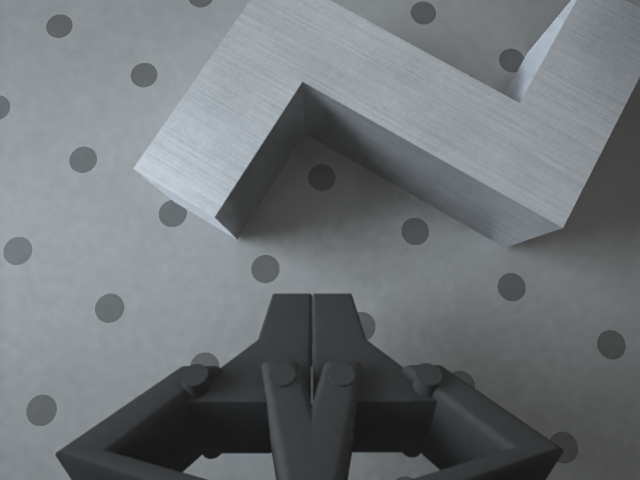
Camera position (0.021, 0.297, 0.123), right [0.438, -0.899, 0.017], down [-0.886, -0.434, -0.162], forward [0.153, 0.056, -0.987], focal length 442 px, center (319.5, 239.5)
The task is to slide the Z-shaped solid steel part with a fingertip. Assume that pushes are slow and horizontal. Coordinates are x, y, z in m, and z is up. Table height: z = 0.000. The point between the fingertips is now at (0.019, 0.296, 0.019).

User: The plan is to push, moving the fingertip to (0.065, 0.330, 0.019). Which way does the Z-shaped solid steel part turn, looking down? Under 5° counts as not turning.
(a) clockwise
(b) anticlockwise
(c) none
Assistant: a

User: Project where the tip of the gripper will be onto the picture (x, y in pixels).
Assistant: (270, 93)

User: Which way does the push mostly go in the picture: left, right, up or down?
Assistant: up

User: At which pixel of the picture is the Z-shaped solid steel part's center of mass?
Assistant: (398, 120)

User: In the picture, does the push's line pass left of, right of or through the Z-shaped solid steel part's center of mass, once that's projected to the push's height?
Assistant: Left of it
